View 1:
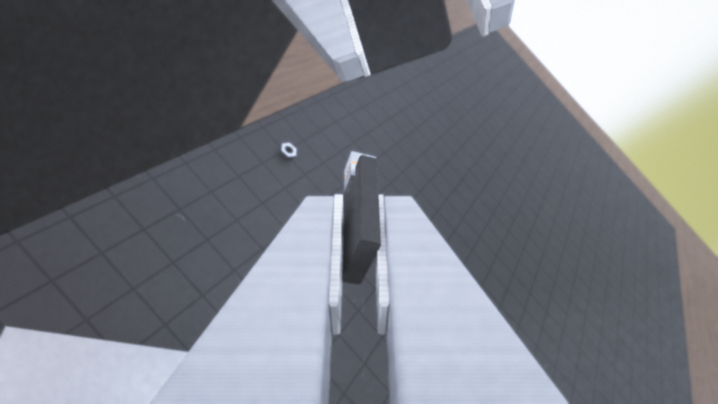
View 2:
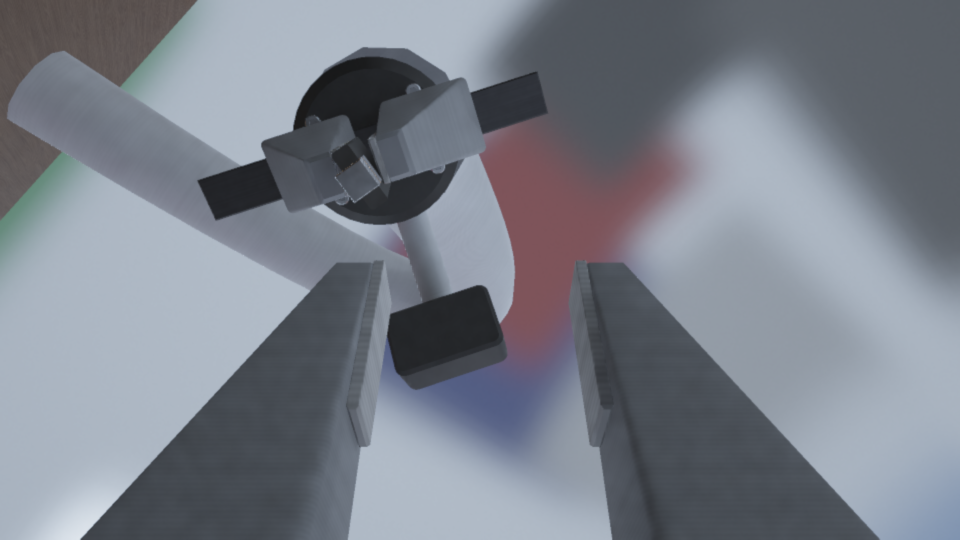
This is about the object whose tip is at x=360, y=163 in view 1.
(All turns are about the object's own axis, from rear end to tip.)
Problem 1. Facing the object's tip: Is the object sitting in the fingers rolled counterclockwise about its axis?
Yes

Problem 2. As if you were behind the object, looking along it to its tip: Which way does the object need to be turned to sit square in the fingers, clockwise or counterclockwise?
Counterclockwise
